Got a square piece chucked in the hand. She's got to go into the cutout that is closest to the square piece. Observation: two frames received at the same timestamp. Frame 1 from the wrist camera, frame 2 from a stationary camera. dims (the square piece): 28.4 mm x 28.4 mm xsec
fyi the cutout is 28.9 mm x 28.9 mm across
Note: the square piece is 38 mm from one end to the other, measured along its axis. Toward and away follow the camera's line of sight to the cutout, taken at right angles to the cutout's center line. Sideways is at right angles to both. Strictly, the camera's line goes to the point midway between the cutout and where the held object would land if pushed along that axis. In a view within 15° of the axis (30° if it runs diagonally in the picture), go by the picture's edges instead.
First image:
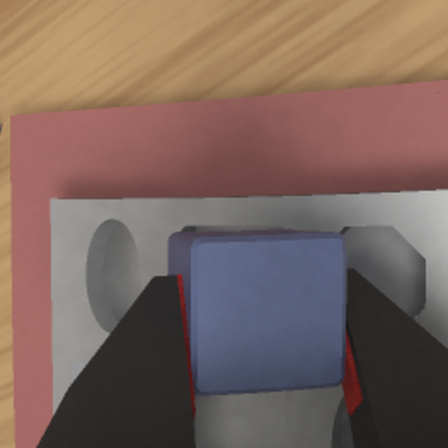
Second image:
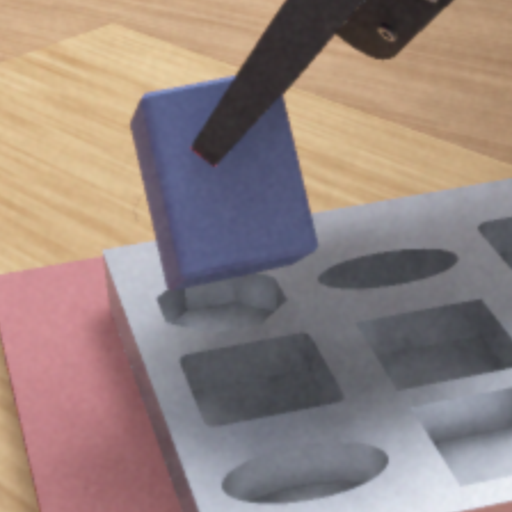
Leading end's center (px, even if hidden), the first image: (230, 293)
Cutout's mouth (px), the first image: (232, 282)
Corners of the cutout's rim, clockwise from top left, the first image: (180, 225), (286, 225), (286, 341), (180, 334)
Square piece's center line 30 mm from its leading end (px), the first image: (261, 310)
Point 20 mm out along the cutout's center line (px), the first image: (199, 293)
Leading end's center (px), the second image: (241, 271)
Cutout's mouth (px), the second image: (259, 377)
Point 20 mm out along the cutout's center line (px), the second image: (252, 292)
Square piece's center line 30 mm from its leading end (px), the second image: (208, 129)
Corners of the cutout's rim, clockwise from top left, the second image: (176, 356), (308, 331), (347, 400), (206, 428)
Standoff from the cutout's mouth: 20.8 mm
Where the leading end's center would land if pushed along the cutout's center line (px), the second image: (248, 358)
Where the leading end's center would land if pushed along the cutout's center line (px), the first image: (262, 281)

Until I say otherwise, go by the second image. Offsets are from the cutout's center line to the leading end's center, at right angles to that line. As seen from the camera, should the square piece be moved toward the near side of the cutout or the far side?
near

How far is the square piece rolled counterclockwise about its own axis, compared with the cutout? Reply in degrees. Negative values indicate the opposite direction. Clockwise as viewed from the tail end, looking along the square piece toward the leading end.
0

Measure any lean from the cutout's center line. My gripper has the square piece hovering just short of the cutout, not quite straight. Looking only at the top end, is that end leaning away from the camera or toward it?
Away from the camera.

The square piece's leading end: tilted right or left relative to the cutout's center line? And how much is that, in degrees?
Right, 8°

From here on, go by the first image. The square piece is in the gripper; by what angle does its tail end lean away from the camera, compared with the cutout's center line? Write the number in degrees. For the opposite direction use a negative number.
-32
